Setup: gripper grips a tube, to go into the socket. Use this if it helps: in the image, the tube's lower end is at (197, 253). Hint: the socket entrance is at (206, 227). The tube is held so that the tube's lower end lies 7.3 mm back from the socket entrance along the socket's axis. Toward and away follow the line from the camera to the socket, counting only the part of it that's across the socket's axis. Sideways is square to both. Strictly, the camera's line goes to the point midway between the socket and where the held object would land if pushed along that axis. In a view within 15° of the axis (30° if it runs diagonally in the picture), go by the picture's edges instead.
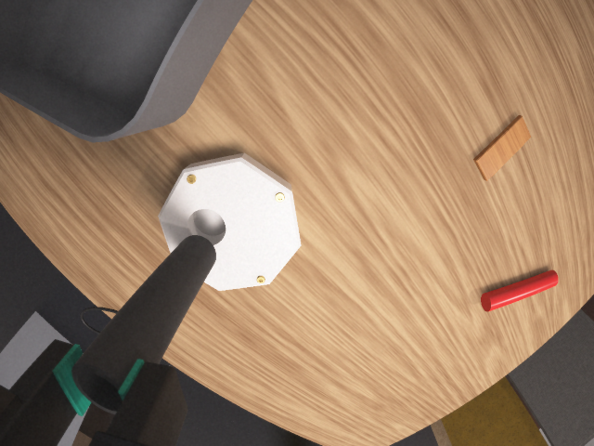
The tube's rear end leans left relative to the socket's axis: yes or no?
yes

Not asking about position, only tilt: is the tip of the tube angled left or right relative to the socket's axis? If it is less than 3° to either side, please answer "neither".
right

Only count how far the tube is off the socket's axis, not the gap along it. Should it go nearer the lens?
Yes

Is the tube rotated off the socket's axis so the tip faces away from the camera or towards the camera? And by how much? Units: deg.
2° away
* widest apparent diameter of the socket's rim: 40 px
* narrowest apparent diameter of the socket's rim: 36 px
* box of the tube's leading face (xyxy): [179, 235, 216, 271]
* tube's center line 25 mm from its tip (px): (184, 271)
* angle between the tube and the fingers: 0°
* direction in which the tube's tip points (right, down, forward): [0.01, -0.31, 0.95]
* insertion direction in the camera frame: [-0.05, -0.38, 0.92]
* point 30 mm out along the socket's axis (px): (194, 249)
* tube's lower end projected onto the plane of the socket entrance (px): (200, 248)
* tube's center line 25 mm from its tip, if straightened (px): (187, 274)
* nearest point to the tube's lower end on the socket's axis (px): (203, 232)
